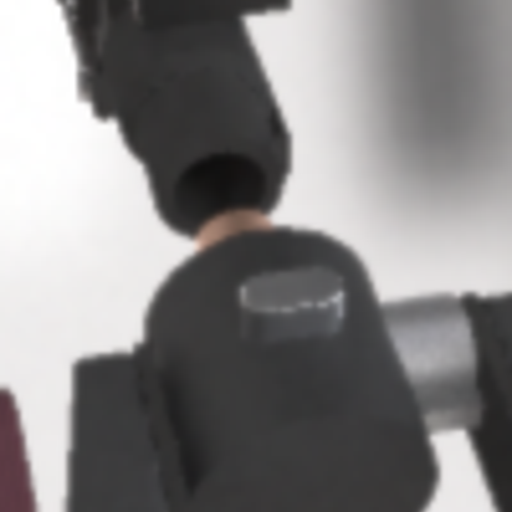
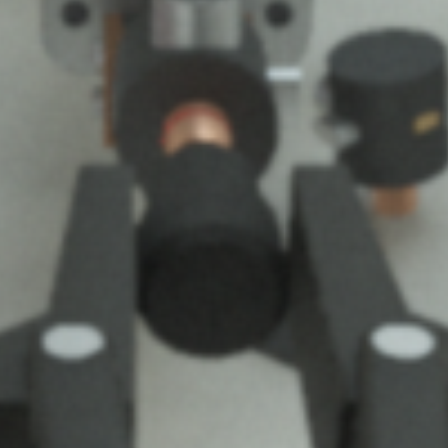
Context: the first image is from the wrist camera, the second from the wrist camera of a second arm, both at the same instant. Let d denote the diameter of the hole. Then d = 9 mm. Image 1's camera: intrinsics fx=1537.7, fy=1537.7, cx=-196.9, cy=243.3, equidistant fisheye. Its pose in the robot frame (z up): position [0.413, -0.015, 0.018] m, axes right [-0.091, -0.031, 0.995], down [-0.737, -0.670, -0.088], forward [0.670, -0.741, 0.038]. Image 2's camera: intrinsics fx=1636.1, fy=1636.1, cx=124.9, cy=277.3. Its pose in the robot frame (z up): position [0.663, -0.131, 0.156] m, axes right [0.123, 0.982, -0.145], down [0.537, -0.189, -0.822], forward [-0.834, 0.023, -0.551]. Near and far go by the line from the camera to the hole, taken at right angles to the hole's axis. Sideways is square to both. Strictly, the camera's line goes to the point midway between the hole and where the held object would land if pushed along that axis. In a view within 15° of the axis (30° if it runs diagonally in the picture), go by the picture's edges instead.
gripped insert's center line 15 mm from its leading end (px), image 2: [194, 115]
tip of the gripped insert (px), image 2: [199, 166]
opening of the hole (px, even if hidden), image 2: [203, 193]
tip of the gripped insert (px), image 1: [236, 242]
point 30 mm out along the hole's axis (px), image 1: [293, 432]
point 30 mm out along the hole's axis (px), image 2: [193, 91]
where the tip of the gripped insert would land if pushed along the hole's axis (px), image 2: [202, 193]

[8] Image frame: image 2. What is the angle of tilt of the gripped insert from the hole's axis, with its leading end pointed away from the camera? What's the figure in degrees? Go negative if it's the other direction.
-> 0.2
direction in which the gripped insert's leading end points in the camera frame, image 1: [0.00, -0.66, 0.75]
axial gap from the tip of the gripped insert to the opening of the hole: 7.2 mm
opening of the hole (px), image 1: [220, 190]
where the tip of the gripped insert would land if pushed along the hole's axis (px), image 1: [220, 191]
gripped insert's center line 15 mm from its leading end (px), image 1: [273, 362]
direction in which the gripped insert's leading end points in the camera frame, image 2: [0.00, 0.48, -0.87]
